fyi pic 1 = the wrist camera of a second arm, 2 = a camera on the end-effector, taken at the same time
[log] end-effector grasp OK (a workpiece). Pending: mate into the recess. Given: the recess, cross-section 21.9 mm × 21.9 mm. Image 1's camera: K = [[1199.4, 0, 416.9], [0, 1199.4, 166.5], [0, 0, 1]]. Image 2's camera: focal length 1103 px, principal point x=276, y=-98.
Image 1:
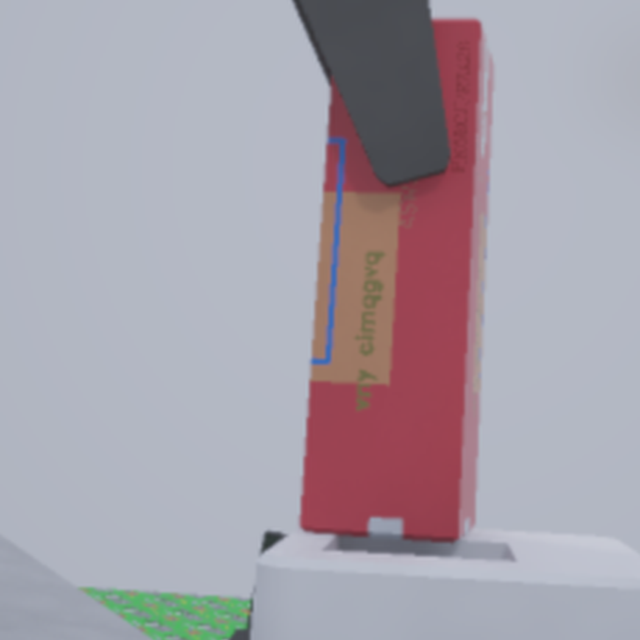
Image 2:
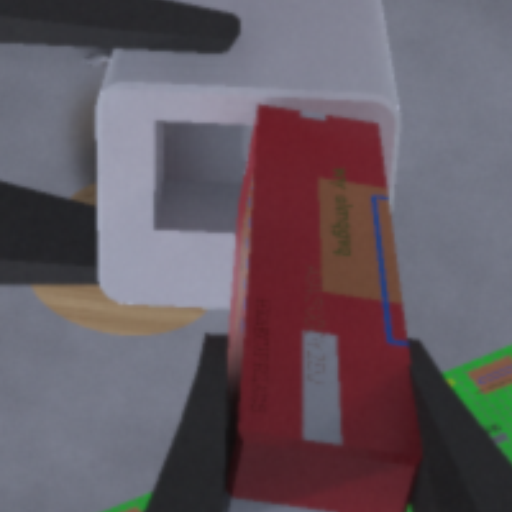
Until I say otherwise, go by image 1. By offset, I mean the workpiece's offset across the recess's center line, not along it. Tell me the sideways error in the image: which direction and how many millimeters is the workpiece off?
Left, 3.9 mm
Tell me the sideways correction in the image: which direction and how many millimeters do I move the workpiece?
Right, 3.9 mm
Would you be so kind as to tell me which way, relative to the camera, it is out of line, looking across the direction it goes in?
Away from the camera
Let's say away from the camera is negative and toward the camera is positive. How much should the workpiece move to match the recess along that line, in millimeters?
+14.9 mm
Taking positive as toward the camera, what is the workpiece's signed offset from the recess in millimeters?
-14.9 mm
